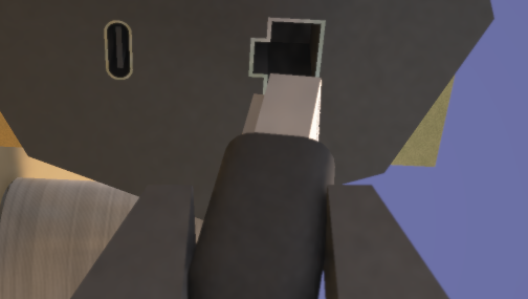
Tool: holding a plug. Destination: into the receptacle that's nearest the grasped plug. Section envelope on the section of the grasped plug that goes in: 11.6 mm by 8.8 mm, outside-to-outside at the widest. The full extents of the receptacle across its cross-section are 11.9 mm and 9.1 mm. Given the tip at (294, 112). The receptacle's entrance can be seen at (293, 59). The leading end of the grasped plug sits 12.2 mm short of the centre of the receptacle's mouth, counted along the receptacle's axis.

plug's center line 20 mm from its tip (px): (273, 205)
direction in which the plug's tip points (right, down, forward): [0.15, -0.63, 0.76]
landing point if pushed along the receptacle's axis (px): (292, 63)
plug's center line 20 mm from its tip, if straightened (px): (299, 208)
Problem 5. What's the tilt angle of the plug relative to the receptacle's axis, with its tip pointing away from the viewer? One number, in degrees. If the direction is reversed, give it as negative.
1.2
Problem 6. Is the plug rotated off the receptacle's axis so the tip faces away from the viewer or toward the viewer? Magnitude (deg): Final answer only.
1.2 degrees away
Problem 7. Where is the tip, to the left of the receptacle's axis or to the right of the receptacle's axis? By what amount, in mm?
0.1 mm left
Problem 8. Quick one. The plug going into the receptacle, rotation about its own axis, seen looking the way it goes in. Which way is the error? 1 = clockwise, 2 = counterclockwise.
2
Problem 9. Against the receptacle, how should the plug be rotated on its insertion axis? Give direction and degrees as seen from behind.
Clockwise 3.4°
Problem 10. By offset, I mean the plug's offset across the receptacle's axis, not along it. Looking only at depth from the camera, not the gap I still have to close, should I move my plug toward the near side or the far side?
Toward the near side.
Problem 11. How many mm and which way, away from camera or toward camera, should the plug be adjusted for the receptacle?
0.7 mm toward the camera.
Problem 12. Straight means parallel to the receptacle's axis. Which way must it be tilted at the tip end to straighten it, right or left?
left
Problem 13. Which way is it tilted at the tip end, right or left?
right
